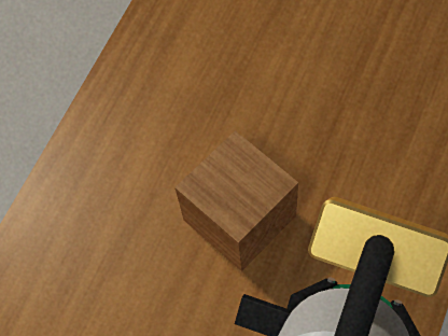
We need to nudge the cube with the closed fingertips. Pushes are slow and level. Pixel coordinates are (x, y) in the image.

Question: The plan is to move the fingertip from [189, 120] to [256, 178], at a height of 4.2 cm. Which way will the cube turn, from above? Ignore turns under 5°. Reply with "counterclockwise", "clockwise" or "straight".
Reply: clockwise
